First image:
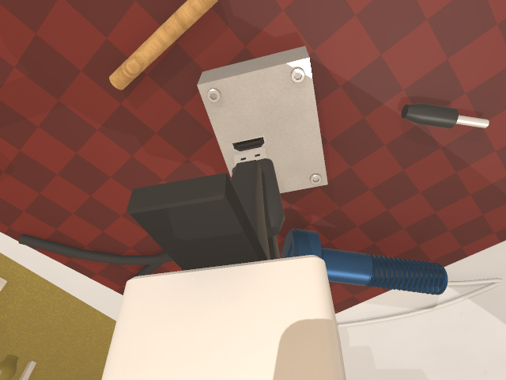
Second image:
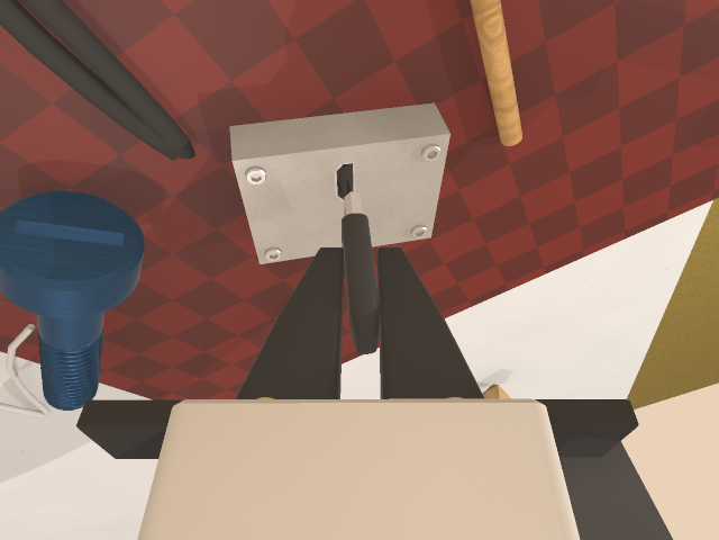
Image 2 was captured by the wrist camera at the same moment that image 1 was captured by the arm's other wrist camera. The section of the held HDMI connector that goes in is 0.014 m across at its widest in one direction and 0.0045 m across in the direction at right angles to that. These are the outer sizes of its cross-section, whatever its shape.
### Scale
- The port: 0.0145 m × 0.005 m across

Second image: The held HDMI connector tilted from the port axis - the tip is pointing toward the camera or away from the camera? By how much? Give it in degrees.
Toward, 4°

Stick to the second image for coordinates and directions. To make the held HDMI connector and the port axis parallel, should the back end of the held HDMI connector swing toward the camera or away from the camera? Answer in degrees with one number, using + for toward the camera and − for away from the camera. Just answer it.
4

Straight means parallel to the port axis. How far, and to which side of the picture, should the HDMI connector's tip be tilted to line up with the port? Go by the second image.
7° to the left

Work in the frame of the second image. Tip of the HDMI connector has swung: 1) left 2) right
2

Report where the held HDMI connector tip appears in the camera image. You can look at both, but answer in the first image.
(250, 155)

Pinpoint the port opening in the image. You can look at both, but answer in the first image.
(249, 144)

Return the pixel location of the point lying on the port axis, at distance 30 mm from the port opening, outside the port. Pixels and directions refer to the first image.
(246, 184)

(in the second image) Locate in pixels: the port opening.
(345, 182)

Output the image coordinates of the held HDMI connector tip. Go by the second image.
(351, 207)

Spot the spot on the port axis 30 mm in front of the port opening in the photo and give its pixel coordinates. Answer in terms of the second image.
(365, 256)

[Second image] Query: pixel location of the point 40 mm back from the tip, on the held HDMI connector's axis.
(365, 328)

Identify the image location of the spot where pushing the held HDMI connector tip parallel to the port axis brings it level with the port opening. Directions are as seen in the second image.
(345, 185)

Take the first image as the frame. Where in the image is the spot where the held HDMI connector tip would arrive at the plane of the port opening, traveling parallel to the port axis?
(251, 144)

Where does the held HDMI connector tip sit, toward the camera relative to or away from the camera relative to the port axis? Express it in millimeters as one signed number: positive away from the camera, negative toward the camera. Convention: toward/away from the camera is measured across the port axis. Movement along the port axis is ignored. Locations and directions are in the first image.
-0.5

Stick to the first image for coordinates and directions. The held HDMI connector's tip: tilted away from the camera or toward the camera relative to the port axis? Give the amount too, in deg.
Toward, 4°

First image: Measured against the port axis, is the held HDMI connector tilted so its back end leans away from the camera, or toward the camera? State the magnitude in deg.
Away, 4°
